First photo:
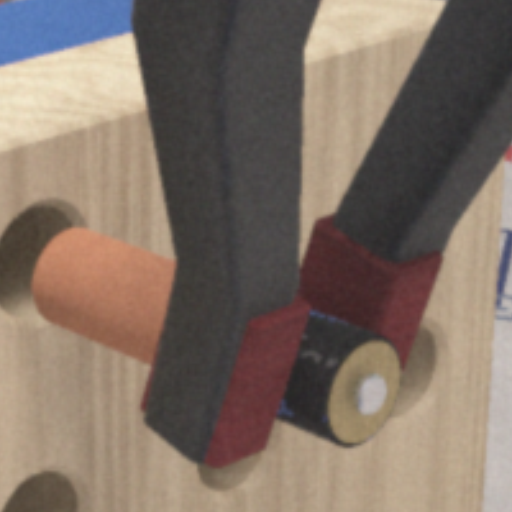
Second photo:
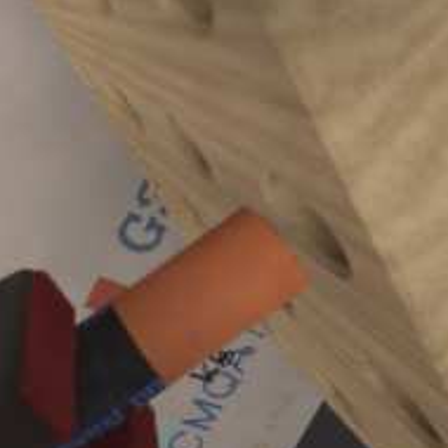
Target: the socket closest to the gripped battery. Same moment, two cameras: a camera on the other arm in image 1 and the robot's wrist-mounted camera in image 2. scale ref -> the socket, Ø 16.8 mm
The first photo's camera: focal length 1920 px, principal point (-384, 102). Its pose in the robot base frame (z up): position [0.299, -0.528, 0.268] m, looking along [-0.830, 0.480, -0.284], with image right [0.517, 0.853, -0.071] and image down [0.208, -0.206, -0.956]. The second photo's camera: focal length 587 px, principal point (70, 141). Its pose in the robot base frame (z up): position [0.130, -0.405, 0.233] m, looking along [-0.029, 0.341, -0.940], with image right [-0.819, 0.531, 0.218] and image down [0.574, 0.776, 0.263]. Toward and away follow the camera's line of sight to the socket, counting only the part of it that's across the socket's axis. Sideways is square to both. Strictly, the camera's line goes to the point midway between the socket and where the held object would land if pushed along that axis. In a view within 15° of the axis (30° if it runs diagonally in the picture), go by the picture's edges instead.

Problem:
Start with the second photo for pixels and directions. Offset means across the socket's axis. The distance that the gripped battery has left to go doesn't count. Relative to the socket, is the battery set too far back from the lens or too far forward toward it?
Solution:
Too far back from the lens, 0.8 mm.
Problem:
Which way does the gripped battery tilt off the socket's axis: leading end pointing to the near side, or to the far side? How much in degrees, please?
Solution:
0°
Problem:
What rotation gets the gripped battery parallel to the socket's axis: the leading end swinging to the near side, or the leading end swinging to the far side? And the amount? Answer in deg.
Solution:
0°
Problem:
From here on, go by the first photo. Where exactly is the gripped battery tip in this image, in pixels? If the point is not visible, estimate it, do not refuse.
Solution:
(67, 275)
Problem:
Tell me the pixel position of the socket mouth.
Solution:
(40, 264)
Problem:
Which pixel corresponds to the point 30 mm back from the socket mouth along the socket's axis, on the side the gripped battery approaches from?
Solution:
(202, 328)
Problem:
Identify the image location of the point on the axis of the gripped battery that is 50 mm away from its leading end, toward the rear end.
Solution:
(365, 392)
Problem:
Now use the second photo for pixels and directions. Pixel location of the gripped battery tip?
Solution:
(275, 244)
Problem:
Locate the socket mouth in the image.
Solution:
(301, 223)
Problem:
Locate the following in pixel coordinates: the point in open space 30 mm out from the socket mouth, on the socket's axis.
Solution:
(133, 343)
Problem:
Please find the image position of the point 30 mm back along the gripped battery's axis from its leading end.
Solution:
(108, 364)
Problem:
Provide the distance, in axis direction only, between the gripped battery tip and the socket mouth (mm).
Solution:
4.7 mm
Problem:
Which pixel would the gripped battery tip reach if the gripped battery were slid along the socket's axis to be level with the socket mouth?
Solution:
(301, 225)
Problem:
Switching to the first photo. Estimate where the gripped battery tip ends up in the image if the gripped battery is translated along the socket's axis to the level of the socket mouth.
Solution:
(44, 266)
